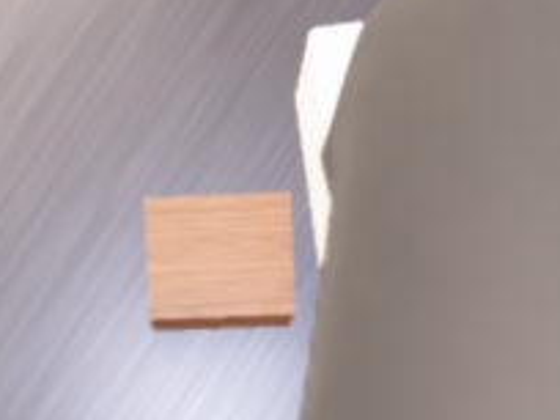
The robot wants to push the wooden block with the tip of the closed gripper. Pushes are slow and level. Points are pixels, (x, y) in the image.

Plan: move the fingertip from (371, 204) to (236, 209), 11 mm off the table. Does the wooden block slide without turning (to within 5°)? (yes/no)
no

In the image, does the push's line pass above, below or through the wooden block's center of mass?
Above it

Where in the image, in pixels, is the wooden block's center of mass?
(219, 264)

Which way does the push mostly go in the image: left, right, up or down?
left
